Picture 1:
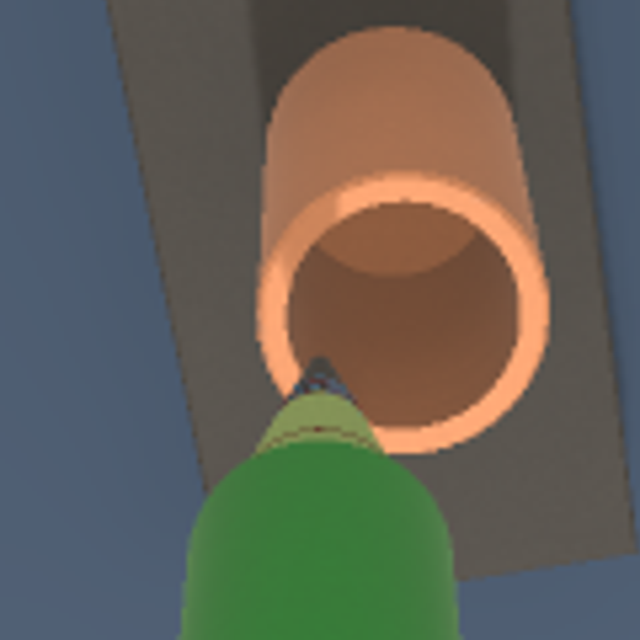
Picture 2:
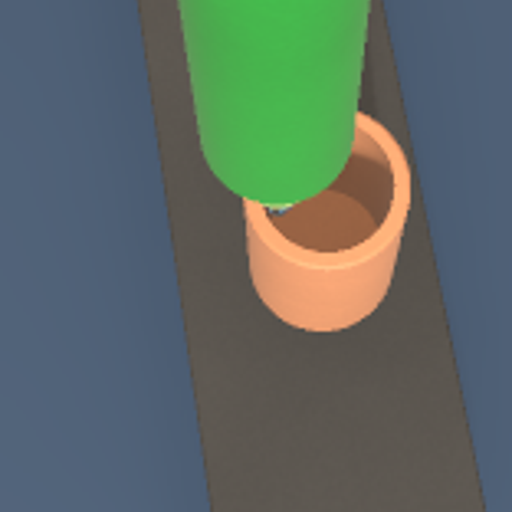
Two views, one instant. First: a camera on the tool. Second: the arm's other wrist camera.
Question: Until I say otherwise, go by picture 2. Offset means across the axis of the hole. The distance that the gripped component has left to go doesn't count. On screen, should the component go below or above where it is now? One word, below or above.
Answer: above
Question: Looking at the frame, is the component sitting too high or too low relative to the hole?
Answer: Too low
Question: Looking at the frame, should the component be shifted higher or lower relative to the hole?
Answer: Higher
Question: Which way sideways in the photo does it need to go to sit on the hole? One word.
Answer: right
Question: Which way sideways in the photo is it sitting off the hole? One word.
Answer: left
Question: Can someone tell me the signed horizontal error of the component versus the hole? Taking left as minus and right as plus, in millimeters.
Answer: -6 mm
